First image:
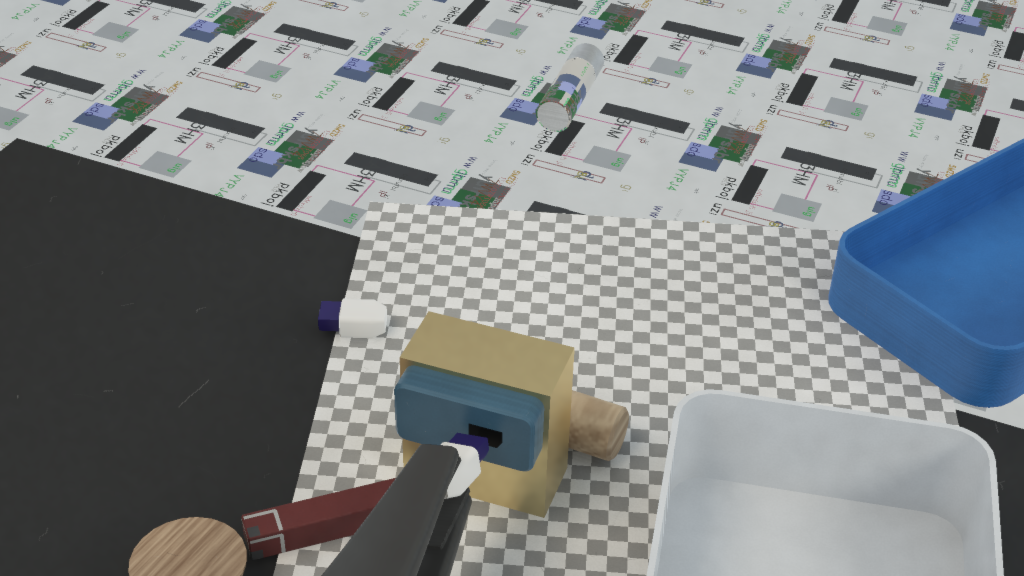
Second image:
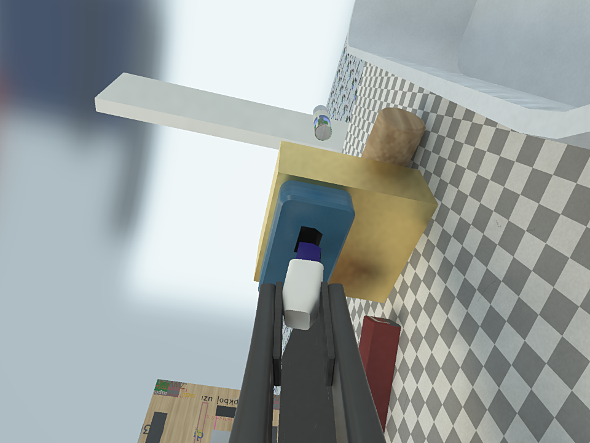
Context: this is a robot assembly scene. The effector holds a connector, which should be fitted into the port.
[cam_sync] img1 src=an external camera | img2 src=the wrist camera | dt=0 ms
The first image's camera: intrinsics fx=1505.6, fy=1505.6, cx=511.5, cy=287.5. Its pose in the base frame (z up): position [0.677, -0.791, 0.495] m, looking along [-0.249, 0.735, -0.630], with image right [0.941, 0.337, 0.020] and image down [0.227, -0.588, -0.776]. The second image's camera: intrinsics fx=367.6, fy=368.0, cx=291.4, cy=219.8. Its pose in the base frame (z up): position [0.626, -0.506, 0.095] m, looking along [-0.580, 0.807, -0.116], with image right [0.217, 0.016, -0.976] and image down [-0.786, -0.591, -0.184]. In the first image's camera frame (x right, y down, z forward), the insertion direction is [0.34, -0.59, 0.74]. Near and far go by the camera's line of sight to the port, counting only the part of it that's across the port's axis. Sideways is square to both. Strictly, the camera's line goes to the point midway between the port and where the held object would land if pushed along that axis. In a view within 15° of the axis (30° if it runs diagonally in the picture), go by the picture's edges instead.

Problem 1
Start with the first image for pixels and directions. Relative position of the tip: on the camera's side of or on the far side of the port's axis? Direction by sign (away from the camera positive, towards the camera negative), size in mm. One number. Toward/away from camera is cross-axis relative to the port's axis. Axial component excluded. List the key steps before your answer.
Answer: The first image: tip at [474, 444], port at [485, 436]
The second image: tip at [310, 254], port at [308, 241]
Let g be the gap along the axis, d the offset away from the first image's camera, and s the offset to the right in the first image
s ≈ -2.5 mm
In the first image it looks 4.9 mm out along the axis: 0.74 g + 0.67 d = 4.9
In the second image it looks 0.5 mm across the axis (right is positive): 0.82 d + 0.57 s = 0.5
Solving: g = 4.5 mm, d = 2.3 mm
=> 2.3
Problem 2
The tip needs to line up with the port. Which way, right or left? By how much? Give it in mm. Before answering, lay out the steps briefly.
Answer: Tip at [474, 444], port at [485, 436]
Gap along the axis ≈ 4.5 mm
Pushed straight in, it lands at [478, 437]
Its miss has a component of 6.2 px left
Scale that way ≈ 2.49 px/mm
Offset = 6.2 / 2.49 = 2.5 mm
=> right, 2.5 mm
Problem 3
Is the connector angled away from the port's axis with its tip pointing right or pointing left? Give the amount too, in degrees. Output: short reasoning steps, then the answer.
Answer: Tip at [474, 444]
10 mm back along its center line: [461, 457]
If it were straight, that would be at [465, 461]
The difference has a component of 4.5 px left
At about 2.54 px/mm, that's 4.5 / 2.54 = 1.8 mm
Its rear end leans asin(1.8 / 10) = 10° that way, so its tip points right
=> right, 10 deg
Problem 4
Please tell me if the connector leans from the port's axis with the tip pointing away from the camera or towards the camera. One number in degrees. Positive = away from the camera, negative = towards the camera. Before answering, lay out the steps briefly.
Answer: Tip at [474, 444]
10 mm back along its center line: [461, 457]
If it were straight, that would be at [465, 461]
The difference has a component of 1.4 px towards the camera
At about 1.67 px/mm, that's 1.4 / 1.67 = 0.8 mm
Its rear end leans asin(0.8 / 10) = 5° that way, so its tip points away from the camera
=> 5
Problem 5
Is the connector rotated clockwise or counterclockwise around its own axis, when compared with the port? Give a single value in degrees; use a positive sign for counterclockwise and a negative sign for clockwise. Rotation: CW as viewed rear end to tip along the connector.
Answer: 13
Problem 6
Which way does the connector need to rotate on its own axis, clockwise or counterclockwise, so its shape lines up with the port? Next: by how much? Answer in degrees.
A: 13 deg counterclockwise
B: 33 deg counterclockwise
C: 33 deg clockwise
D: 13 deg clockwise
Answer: D
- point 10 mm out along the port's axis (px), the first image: [476, 453]
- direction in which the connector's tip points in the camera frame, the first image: [0.46, -0.44, 0.77]
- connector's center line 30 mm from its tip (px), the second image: [297, 315]
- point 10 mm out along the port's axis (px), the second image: [309, 257]
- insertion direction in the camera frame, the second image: [0.02, -0.59, 0.81]
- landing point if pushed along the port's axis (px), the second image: [309, 247]
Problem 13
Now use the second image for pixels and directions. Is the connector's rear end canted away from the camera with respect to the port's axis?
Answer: yes
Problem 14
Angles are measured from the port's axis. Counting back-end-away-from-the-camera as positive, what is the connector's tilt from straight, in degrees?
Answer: 6 degrees
